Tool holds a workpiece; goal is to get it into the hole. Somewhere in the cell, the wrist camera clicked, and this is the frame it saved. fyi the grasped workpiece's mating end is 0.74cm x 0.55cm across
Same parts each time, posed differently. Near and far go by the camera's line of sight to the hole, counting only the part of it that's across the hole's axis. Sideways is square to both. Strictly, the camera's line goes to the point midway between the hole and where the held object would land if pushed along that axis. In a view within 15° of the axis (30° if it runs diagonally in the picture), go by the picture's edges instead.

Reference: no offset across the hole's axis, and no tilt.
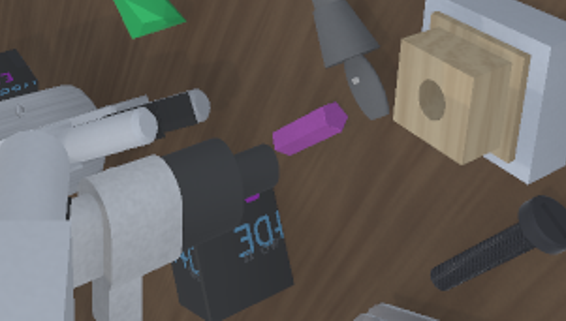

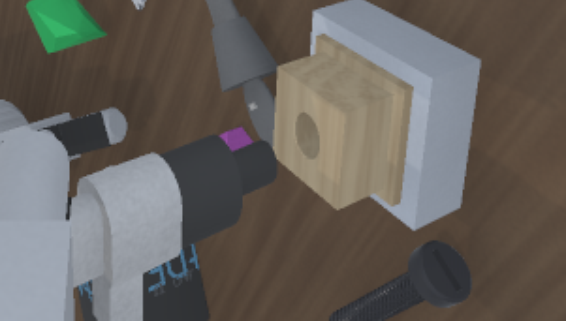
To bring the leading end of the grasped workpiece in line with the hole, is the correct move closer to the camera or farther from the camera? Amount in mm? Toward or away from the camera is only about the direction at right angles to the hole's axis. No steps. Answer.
closer, 2.9 mm
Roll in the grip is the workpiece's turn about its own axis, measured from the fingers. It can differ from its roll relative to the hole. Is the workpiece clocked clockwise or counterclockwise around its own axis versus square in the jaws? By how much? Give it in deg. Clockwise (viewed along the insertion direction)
0.0 deg
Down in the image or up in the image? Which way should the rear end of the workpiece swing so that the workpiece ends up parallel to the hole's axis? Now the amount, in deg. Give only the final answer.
up, 1.0 deg
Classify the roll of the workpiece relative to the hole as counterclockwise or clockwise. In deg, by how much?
0.0 deg
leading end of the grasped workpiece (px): (266, 161)
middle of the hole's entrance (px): (306, 136)
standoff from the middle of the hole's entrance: 7.0 mm

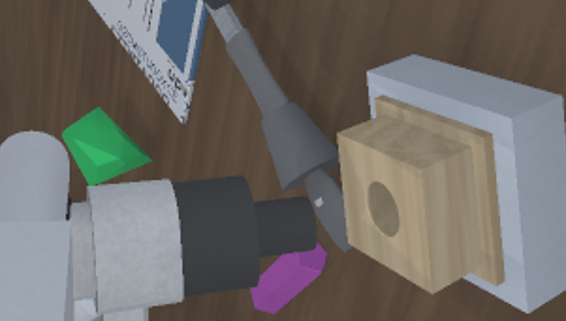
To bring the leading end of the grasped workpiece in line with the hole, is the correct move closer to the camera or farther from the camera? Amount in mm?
closer, 4.4 mm
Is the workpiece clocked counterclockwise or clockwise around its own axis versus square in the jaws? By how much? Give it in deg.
counterclockwise, 16.0 deg
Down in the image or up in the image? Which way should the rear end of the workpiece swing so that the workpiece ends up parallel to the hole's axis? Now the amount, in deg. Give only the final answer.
down, 15.2 deg
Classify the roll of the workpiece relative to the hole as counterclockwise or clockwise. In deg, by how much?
counterclockwise, 2.7 deg
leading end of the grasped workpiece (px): (310, 222)
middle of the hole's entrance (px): (382, 209)
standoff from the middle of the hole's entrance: 9.1 mm

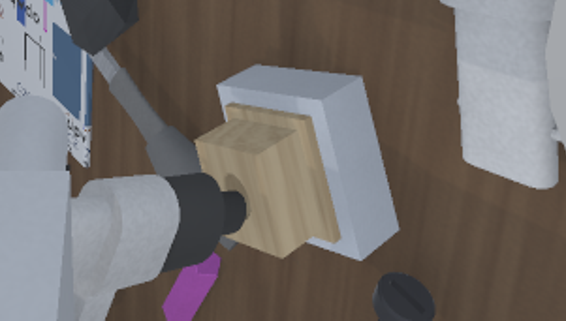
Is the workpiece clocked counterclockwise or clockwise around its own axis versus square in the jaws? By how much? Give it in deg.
clockwise, 6.5 deg
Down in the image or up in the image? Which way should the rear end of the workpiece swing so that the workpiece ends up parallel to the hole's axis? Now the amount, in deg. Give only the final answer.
down, 13.7 deg
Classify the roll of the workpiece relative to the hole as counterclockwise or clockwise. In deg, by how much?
clockwise, 26.8 deg
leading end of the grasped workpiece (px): (233, 211)
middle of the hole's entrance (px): (236, 196)
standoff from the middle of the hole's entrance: 1.4 mm

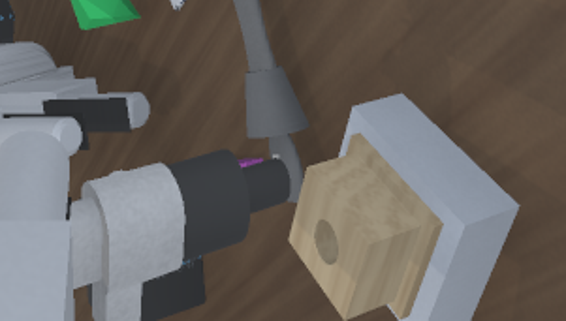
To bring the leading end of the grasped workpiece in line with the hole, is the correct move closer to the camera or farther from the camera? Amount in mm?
farther, 7.0 mm
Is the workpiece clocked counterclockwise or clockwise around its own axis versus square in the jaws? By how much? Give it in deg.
clockwise, 2.6 deg
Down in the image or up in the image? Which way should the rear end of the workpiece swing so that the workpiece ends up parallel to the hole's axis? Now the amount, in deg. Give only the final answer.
up, 0.7 deg
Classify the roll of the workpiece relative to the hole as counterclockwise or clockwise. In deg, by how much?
counterclockwise, 8.0 deg
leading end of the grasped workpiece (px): (280, 179)
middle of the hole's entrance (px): (325, 242)
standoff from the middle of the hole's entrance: 7.7 mm

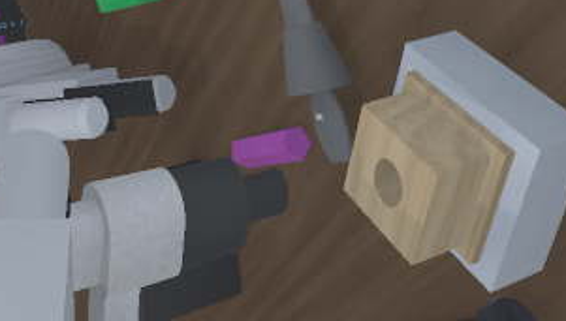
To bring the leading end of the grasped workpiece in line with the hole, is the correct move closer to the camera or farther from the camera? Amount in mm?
closer, 9.6 mm
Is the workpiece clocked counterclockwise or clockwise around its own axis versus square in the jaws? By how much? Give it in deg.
0.0 deg
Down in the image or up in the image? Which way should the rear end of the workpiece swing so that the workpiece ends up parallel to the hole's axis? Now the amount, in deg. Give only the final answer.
down, 2.0 deg
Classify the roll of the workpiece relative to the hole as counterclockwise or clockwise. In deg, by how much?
counterclockwise, 7.8 deg
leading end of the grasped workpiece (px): (278, 190)
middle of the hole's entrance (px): (386, 182)
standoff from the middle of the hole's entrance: 12.6 mm

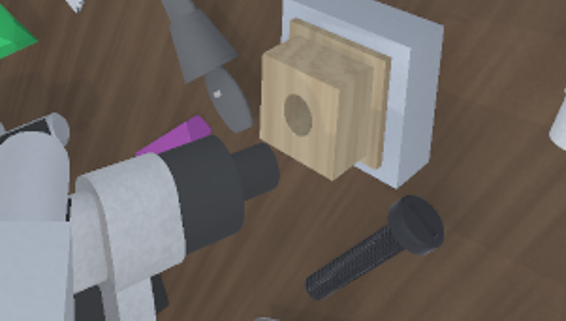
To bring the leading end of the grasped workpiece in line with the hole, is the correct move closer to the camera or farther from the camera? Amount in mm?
farther, 0.7 mm
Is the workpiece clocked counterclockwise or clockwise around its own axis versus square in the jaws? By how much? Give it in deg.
counterclockwise, 17.2 deg
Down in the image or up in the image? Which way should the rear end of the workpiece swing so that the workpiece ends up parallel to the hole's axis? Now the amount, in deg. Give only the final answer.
down, 9.7 deg
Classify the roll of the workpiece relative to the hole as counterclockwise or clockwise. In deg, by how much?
counterclockwise, 17.2 deg
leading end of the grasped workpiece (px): (268, 165)
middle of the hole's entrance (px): (296, 115)
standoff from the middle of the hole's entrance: 11.8 mm
